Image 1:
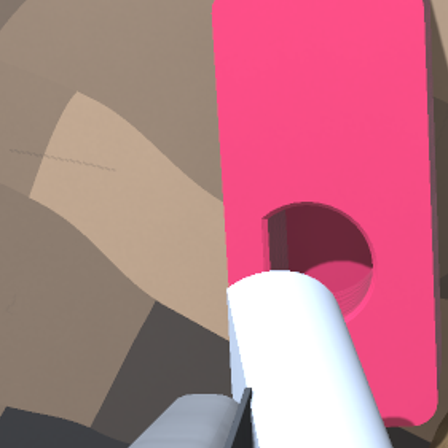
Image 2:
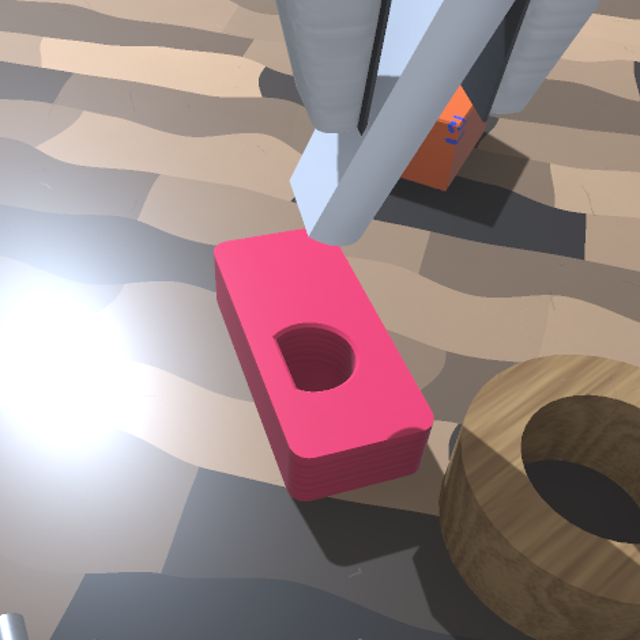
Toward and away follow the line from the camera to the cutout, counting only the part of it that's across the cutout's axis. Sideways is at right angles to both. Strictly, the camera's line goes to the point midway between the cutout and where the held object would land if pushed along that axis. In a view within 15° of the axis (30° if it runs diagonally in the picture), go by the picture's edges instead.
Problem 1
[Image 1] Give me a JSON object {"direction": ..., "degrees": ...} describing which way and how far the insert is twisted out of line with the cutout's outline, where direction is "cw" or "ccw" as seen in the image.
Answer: {"direction": "cw", "degrees": 2}

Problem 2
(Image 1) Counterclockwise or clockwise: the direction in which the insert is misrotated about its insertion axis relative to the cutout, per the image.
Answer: clockwise

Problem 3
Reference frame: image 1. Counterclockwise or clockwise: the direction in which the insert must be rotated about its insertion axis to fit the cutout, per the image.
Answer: counterclockwise

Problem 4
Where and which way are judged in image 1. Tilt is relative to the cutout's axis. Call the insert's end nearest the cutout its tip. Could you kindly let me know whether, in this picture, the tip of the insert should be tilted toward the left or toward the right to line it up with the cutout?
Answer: The tip should be tilted toward the right.

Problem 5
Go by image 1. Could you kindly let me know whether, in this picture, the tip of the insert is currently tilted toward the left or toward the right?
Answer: The tip is tilted toward the left.

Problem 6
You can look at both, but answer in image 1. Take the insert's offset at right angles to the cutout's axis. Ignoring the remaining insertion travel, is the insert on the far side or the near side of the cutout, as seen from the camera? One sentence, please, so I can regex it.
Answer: It is on the near side.

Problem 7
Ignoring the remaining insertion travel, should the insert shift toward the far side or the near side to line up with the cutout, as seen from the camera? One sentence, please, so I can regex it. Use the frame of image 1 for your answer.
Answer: It should shift toward the far side.
